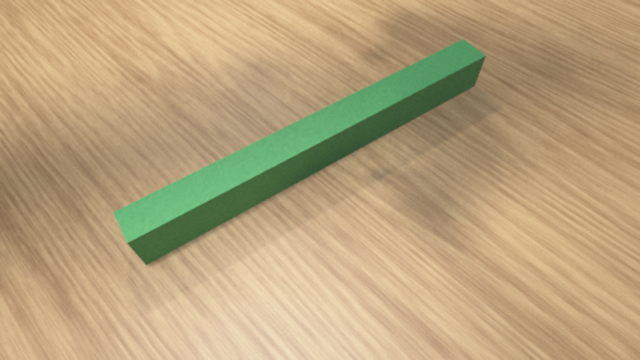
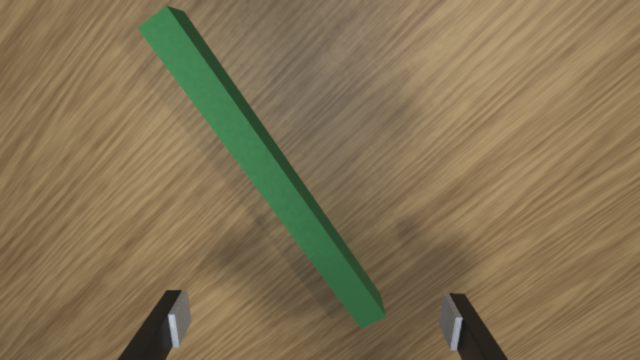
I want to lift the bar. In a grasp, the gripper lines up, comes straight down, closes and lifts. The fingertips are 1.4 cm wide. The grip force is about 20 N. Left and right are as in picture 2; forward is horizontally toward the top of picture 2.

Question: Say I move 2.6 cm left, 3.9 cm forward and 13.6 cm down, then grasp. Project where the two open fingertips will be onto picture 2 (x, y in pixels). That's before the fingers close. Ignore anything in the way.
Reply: [210, 133] and [349, 135]

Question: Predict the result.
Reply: It swings in the fingers, since they grip too far from its center of mass.

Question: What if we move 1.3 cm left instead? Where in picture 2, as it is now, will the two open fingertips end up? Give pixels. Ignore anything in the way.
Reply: [156, 305] and [406, 308]

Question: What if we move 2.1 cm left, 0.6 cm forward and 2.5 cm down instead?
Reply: [160, 258] and [377, 260]

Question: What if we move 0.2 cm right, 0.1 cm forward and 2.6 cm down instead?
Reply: [214, 266] and [427, 269]

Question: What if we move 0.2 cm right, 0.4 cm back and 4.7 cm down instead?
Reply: [225, 252] and [414, 254]
